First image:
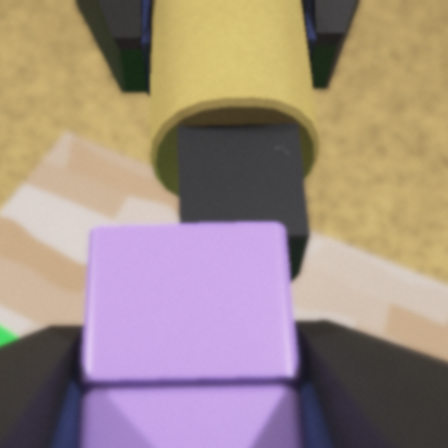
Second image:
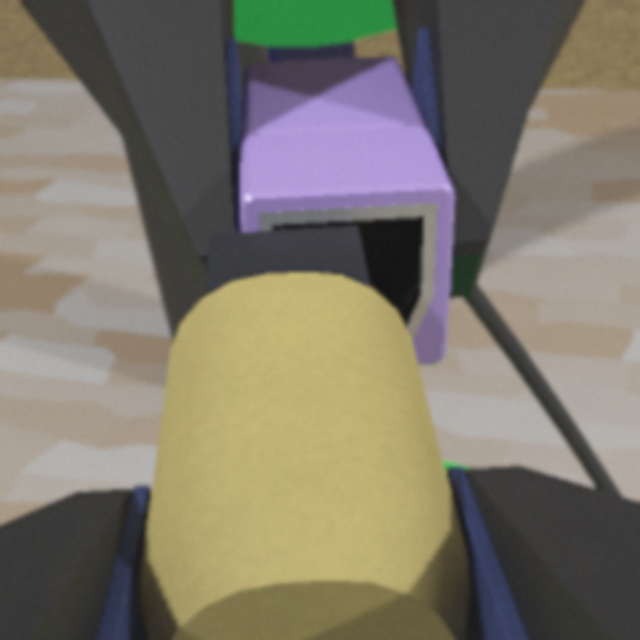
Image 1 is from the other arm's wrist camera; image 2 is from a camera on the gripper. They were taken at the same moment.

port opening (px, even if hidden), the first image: [187, 273]
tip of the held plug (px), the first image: [241, 271]
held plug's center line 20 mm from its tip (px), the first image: [232, 129]
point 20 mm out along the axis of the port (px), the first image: [184, 130]
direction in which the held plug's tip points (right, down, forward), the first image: [0.02, 0.91, -0.40]
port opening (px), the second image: [349, 286]
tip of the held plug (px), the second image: [287, 291]
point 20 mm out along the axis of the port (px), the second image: [368, 399]
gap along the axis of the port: 0.2 mm
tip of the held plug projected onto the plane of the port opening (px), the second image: [287, 291]
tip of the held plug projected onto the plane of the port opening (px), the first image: [241, 273]
